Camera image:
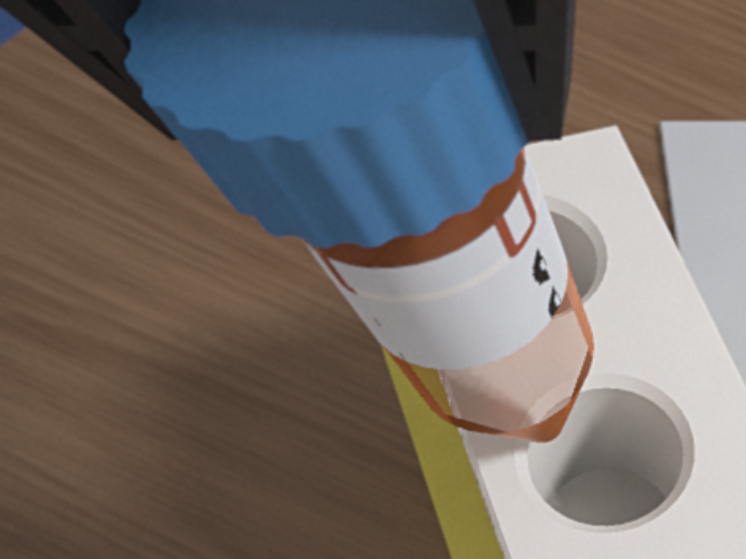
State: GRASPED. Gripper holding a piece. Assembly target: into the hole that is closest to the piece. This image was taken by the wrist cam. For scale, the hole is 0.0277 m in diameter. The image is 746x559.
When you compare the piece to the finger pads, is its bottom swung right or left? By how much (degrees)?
0°
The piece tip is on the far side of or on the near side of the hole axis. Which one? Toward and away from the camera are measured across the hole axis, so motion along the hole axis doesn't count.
Far side
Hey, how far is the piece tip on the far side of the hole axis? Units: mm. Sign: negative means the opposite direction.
4
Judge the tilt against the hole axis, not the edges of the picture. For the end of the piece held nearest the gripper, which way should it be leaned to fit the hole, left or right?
right
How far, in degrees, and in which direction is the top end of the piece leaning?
10° to the left
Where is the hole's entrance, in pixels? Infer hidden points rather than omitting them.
x=606, y=449
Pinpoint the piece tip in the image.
x=544, y=425
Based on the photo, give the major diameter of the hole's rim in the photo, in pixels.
157 px
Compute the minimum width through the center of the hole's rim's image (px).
138 px
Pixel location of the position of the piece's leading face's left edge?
x=524, y=429
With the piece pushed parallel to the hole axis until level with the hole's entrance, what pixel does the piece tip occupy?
x=545, y=434
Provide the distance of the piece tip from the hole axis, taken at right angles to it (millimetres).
11 mm
